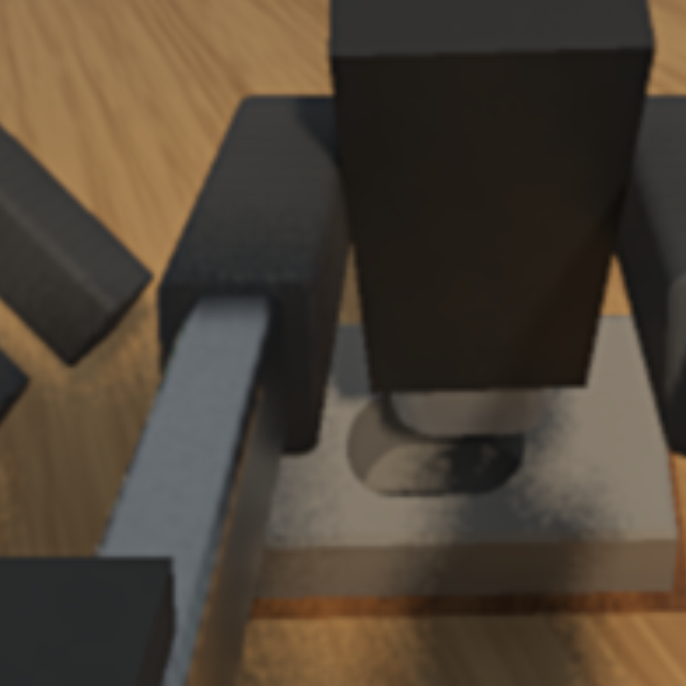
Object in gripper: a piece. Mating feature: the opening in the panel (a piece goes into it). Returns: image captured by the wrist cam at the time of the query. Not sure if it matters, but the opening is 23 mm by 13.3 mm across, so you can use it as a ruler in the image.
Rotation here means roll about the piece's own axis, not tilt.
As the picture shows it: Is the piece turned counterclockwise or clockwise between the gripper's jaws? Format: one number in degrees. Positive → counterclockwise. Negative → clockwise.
2
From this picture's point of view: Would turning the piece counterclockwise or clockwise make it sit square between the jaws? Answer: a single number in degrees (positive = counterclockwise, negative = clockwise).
-2
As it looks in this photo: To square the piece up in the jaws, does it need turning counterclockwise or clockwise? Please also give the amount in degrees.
Clockwise, 2°
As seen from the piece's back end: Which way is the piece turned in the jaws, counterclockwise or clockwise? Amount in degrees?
Counterclockwise, 2°
